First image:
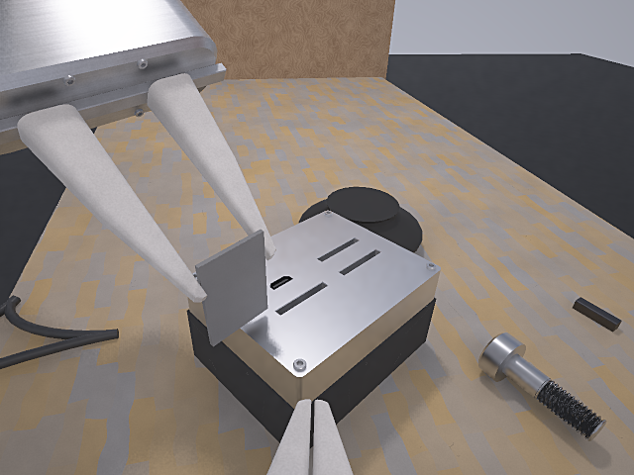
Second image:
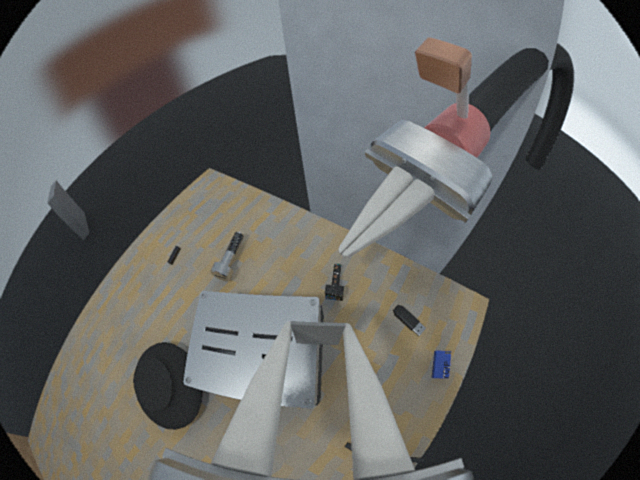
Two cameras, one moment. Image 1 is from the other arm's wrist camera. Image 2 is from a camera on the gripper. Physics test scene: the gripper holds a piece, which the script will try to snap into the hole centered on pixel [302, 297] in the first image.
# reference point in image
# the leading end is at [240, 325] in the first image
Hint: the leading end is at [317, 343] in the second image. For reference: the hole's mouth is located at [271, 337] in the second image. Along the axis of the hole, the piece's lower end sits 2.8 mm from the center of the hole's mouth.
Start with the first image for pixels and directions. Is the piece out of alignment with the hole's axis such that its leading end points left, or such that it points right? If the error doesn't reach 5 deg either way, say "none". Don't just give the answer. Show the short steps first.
Leading end at [240, 325]
50 mm back along its center line: [231, 254]
If it were straight, that would be at [234, 245]
The difference has a component of 1.4 px left
At about 2.28 px/mm, that's 1.4 / 2.28 = 0.6 mm
Its tail end leans asin(0.6 / 50) = 1° that way, so its leading end points right
Answer: none
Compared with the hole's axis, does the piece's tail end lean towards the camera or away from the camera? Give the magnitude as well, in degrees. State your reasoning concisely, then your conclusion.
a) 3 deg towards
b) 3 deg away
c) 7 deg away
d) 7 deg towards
If it were straight, the piece would be seen about 46° from end-on
It's seen about 39° from end-on
Its tail end leans 46 - 39 = 7° towards the camera, so its leading end points away from the camera
Answer: d
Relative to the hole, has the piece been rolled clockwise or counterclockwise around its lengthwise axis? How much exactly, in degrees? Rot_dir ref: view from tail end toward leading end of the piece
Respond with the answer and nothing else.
1 deg counterclockwise
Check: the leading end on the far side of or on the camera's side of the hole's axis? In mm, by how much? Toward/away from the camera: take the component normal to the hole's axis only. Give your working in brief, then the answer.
The first image: leading end at [240, 325], hole at [302, 297]
The second image: leading end at [317, 343], hole at [271, 337]
Let g be the gap along the axis, d the offset away from the first image's camera, and s the offset to the right in the first image
s ≈ -33.8 mm
In the first image it looks -15.1 mm out along the axis: 0.76 g + 0.65 d + 0.06 s = -15.1
In the second image it looks -16.6 mm across the axis (down is positive): 0.98 d - 0.19 s = -16.6
Solving: g = 2.9 mm, d = -23.5 mm
Answer: 23.5 mm to the camera's side
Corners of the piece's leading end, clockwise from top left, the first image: [210, 344], [265, 306], [267, 308], [213, 347]
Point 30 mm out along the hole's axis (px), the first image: [303, 254]
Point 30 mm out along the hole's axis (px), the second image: [261, 330]
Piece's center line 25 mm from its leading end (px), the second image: [317, 335]
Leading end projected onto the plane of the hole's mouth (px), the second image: [317, 343]
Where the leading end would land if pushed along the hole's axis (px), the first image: [240, 329]
